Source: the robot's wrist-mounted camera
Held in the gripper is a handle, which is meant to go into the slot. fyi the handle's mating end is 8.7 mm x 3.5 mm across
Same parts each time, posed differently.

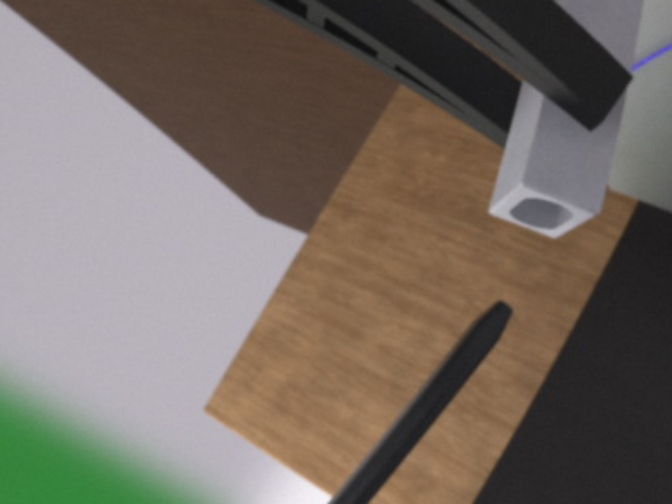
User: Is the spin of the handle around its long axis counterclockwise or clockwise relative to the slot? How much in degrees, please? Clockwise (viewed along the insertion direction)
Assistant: Counterclockwise, 2.7 degrees
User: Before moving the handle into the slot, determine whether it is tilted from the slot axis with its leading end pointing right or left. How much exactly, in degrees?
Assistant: Right, 21.3 degrees
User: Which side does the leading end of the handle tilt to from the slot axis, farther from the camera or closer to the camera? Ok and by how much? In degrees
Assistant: Closer, 2.2 degrees
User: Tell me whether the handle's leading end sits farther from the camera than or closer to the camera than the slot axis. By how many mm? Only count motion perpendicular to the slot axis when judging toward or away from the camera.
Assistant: Farther, 3.1 mm
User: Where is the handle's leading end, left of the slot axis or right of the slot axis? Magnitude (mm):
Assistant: Left, 1.3 mm

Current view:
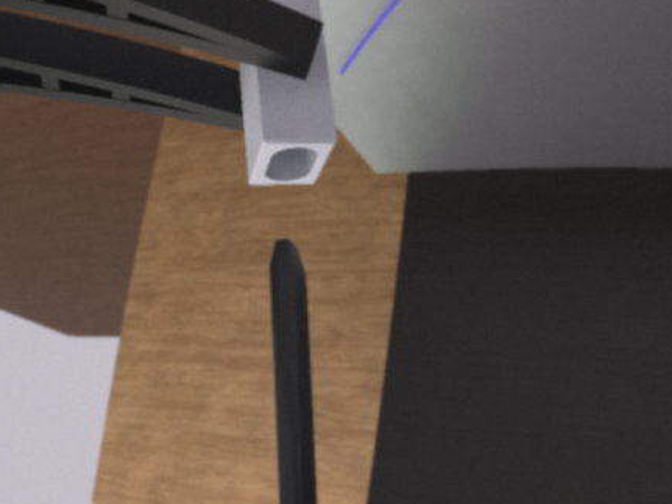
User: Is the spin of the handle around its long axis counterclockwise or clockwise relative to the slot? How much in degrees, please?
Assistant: Counterclockwise, 26.7 degrees
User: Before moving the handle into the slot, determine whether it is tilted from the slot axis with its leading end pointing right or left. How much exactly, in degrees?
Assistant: Right, 2.2 degrees
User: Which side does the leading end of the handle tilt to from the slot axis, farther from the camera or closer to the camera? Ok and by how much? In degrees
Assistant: Farther, 0.3 degrees
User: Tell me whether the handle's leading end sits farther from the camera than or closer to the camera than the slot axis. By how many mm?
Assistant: Closer, 2.2 mm
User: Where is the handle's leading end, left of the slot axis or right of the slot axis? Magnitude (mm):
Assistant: Left, 1.6 mm

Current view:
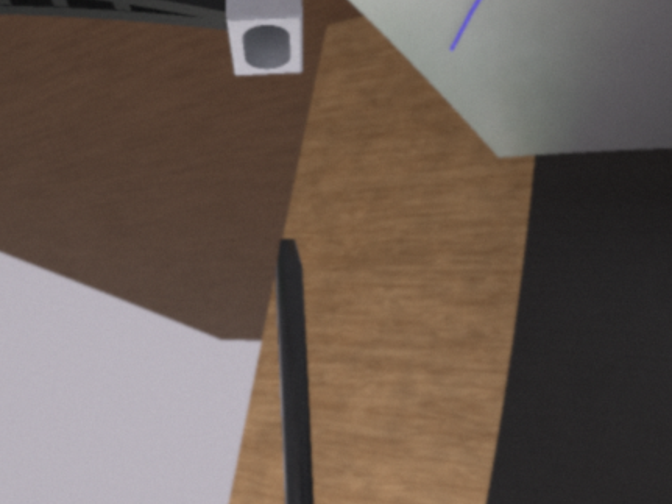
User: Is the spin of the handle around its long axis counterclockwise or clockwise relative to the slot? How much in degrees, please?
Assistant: Clockwise, 3.5 degrees
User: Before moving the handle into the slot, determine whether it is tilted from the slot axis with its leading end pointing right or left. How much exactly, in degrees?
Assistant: Left, 0.4 degrees
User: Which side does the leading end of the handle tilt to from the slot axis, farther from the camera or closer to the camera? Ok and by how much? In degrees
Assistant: Closer, 1.0 degrees
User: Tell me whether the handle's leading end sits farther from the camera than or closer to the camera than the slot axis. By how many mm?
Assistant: Farther, 5.3 mm
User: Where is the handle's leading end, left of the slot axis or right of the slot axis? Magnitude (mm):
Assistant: Right, 1.6 mm

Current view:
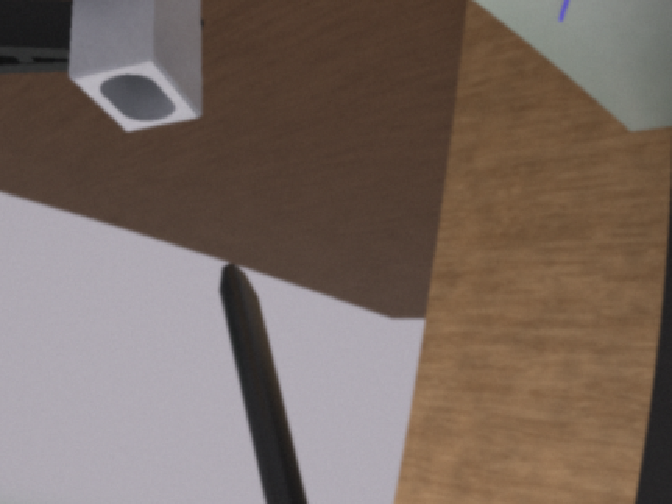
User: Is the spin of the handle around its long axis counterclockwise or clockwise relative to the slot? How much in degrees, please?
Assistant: Counterclockwise, 8.4 degrees
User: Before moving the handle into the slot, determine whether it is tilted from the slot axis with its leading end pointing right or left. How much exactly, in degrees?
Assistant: Left, 8.7 degrees
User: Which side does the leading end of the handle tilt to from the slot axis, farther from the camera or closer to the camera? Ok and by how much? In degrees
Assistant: Farther, 14.5 degrees
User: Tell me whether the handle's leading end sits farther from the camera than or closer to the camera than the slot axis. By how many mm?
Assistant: Farther, 30.3 mm
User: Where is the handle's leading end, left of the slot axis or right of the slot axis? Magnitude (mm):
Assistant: Right, 11.8 mm

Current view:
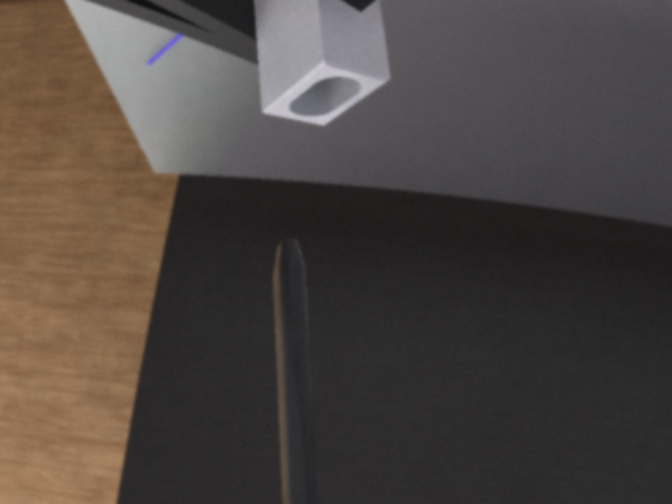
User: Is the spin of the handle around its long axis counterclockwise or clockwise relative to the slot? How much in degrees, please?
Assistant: Counterclockwise, 22.4 degrees
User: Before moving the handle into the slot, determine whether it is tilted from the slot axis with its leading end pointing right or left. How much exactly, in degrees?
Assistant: Right, 1.0 degrees
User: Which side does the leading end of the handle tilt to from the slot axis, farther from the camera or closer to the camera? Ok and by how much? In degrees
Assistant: Farther, 0.7 degrees
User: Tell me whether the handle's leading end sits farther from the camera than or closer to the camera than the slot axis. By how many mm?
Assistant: Farther, 9.0 mm
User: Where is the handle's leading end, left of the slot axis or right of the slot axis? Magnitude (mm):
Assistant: Left, 6.5 mm

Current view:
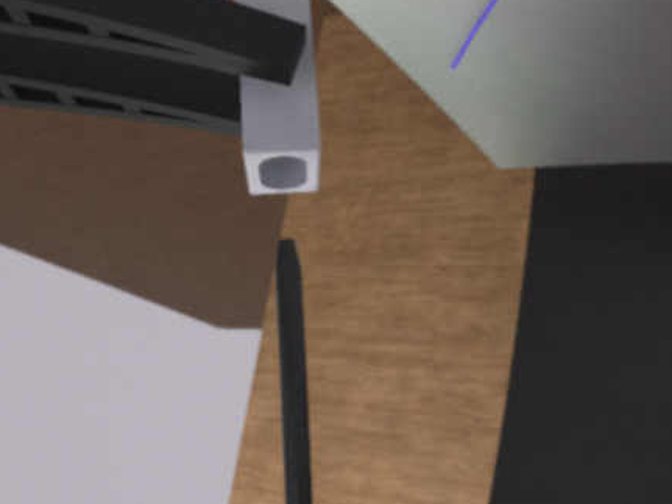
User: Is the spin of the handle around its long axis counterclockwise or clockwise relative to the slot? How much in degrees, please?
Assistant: 0.0 degrees
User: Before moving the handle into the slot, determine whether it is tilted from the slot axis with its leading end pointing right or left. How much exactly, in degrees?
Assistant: 0.0 degrees
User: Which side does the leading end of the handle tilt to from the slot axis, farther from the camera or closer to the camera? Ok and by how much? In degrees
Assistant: 0.0 degrees
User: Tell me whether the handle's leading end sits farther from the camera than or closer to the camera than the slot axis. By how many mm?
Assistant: 0.0 mm
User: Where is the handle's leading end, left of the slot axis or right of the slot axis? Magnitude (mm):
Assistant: 0.0 mm
